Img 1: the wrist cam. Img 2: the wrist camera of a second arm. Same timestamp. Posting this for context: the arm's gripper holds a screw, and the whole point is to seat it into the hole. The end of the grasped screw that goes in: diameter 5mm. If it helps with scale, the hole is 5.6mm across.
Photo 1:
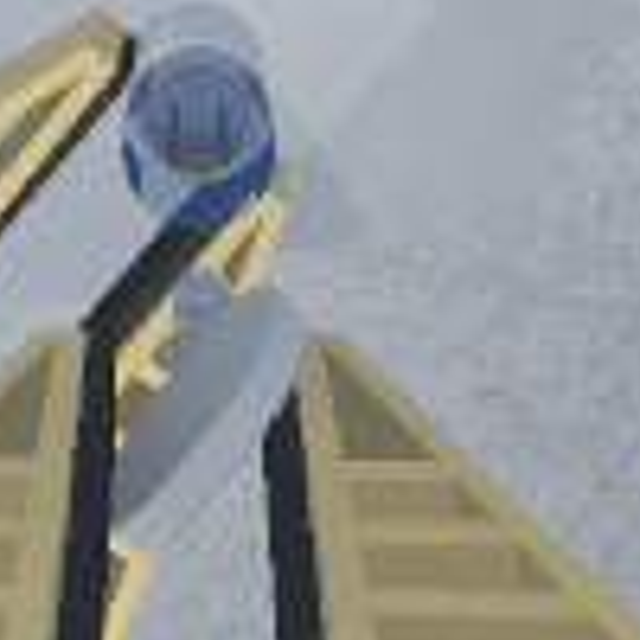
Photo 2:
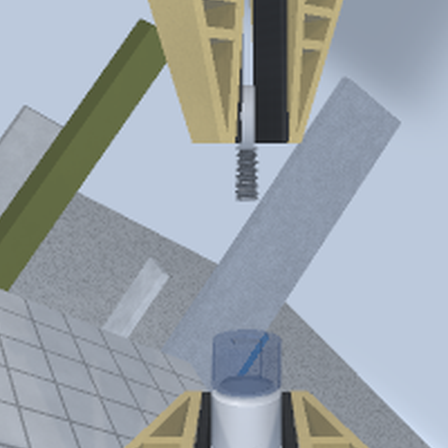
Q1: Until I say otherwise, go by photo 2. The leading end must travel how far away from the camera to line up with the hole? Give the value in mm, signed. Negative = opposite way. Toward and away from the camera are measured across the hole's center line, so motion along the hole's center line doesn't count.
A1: 0.0
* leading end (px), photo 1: x=202, y=297
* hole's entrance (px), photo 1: x=199, y=153
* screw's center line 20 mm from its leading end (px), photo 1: x=205, y=441
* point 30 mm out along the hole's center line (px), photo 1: x=202, y=312
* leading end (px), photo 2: x=246, y=200
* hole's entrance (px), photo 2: x=246, y=339
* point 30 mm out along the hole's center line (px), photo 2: x=246, y=188
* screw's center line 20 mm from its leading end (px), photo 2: x=247, y=103
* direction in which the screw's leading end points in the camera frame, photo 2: [0.00, 0.99, -0.10]
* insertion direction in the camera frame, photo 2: [0.00, 0.99, -0.10]
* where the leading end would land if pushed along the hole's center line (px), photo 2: x=246, y=339
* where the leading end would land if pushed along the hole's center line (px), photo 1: x=199, y=153
